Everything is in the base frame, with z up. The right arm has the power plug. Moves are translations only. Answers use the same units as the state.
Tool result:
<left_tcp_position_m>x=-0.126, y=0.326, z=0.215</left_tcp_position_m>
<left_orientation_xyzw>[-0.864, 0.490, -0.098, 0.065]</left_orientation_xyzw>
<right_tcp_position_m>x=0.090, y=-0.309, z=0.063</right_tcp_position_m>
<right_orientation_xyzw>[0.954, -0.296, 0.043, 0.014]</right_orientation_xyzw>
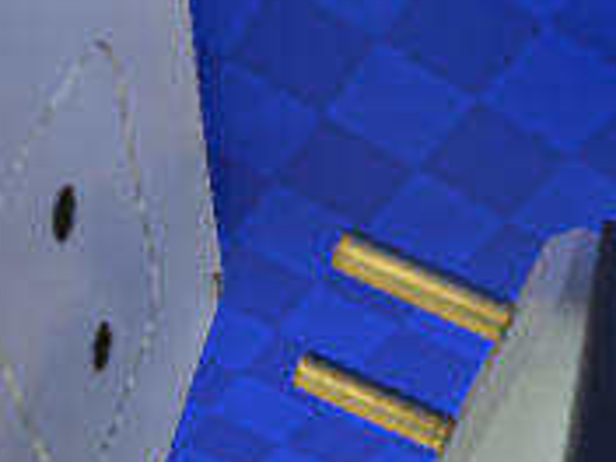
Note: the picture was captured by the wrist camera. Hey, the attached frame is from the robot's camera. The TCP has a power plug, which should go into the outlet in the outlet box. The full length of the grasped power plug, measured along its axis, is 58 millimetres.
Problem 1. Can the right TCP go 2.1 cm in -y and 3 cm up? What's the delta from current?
x=0.000, y=-0.021, z=0.030
